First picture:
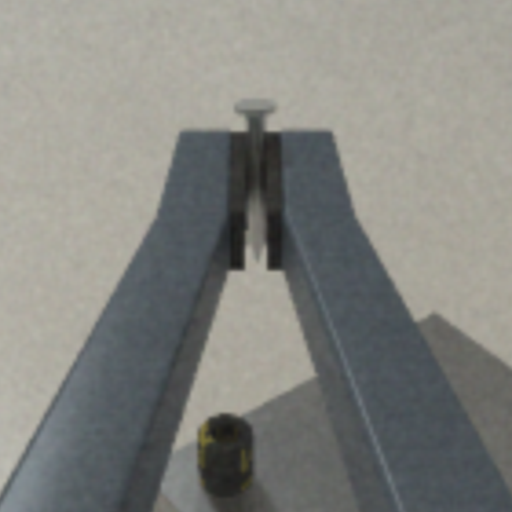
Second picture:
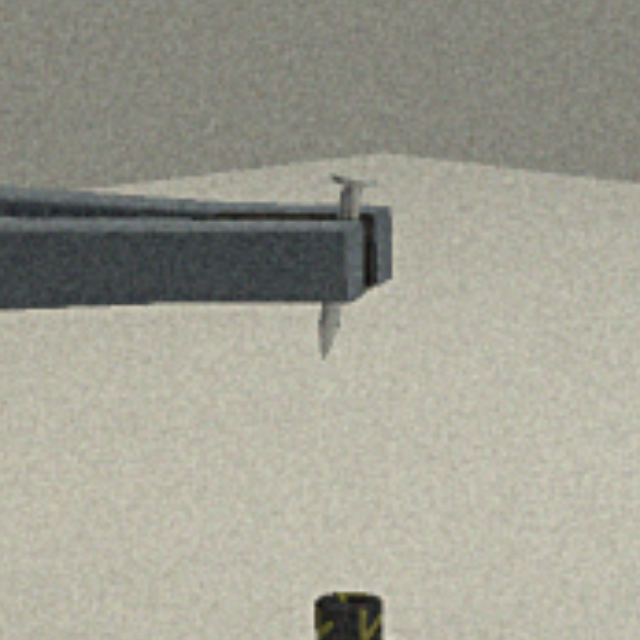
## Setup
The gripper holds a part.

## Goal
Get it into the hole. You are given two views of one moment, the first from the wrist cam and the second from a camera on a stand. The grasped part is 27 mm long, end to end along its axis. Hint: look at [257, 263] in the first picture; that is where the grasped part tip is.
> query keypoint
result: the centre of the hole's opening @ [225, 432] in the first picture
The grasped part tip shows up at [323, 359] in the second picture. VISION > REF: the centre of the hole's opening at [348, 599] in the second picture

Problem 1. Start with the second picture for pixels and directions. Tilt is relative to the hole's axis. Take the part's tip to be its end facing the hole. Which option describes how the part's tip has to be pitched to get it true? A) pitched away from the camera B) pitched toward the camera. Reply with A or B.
B
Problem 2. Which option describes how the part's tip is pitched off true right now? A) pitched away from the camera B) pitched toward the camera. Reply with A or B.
A
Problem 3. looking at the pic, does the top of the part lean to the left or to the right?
right
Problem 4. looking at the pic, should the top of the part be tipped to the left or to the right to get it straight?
left
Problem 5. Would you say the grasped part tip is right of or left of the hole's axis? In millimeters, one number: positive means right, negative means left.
-3
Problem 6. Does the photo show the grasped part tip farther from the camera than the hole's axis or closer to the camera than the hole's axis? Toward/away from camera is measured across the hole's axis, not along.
closer
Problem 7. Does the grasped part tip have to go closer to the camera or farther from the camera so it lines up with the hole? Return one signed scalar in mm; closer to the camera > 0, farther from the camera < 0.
-5
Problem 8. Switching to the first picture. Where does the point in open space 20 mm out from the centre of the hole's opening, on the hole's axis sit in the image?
[224, 337]
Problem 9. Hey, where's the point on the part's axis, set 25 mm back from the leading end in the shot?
[255, 113]
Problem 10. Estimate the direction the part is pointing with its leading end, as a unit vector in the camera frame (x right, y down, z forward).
[0.01, 0.98, 0.19]
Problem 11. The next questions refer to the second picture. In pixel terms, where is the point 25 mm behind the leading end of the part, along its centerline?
[352, 186]
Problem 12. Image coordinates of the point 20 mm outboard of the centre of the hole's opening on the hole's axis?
[344, 462]
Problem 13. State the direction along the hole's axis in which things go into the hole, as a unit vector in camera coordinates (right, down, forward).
[0.05, 0.99, 0.13]
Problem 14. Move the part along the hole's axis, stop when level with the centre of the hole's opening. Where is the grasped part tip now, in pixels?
[330, 607]
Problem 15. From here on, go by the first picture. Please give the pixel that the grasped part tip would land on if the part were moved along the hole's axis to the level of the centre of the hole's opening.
[257, 436]
